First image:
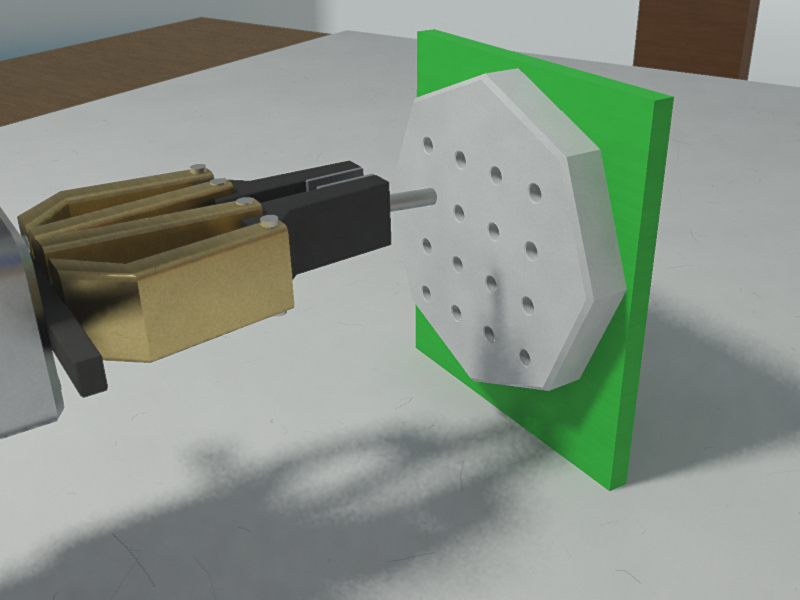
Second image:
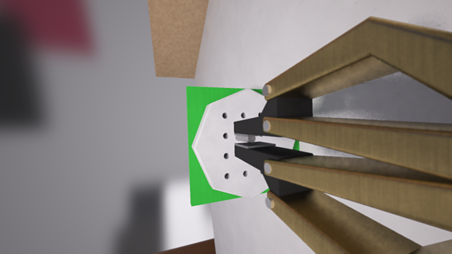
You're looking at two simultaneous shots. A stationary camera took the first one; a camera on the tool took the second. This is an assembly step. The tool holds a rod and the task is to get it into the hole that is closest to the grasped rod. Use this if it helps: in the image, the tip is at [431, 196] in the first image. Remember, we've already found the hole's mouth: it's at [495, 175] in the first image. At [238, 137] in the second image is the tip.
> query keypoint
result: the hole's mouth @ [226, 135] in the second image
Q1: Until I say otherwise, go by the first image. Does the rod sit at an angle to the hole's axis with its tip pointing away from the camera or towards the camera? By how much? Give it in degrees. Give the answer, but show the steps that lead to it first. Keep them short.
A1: Tip at [431, 196]
10 mm back along its center line: [405, 200]
If it were straight, that would be at [404, 202]
The difference has a component of 1.1 px towards the camera
At about 1.68 px/mm, that's 1.1 / 1.68 = 0.7 mm
Its tail end leans asin(0.7 / 10) = 4° that way, so its tip points away from the camera
Answer: away, 4 deg
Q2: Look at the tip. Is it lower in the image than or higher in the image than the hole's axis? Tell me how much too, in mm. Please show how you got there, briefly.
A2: Tip at [431, 196], hole at [495, 175]
Gap along the axis ≈ 24.3 mm
Pushed straight in, it lands at [494, 182]
Its miss has a component of 5.6 px down in the image
Scale that way ≈ 3.13 px/mm
Offset = 5.6 / 3.13 = 1.8 mm
Answer: lower, 1.8 mm
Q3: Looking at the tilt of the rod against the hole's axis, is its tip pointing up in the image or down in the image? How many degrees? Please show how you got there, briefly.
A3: Tip at [431, 196]
10 mm back along its center line: [405, 200]
If it were straight, that would be at [404, 202]
The difference has a component of 1.9 px up in the image
At about 3.31 px/mm, that's 1.9 / 3.31 = 0.6 mm
Its tail end leans asin(0.6 / 10) = 3° that way, so its tip points down in the image
Answer: down, 3 deg
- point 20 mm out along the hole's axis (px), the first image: [444, 187]
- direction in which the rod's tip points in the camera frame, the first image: [0.82, -0.18, 0.55]
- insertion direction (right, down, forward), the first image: [0.84, -0.24, 0.49]
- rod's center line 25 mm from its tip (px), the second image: [250, 138]
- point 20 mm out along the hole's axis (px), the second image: [233, 136]
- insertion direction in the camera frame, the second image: [-0.33, 0.01, 0.95]
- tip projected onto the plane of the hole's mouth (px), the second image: [228, 136]
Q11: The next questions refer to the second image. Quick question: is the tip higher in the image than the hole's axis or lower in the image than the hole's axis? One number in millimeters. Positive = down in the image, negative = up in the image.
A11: 0.1
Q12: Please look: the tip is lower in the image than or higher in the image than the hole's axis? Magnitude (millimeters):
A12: lower, 0.1 mm
